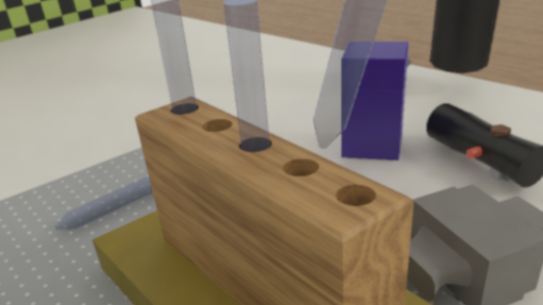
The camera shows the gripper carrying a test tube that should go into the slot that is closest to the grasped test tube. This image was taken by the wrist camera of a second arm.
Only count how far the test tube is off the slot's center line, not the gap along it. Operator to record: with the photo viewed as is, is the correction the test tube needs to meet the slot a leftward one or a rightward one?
Leftward
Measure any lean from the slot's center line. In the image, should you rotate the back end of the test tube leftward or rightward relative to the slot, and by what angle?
Leftward, 14°
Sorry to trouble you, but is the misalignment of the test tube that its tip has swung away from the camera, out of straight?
Yes
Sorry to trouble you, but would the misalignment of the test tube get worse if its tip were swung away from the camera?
Yes
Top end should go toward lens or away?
away
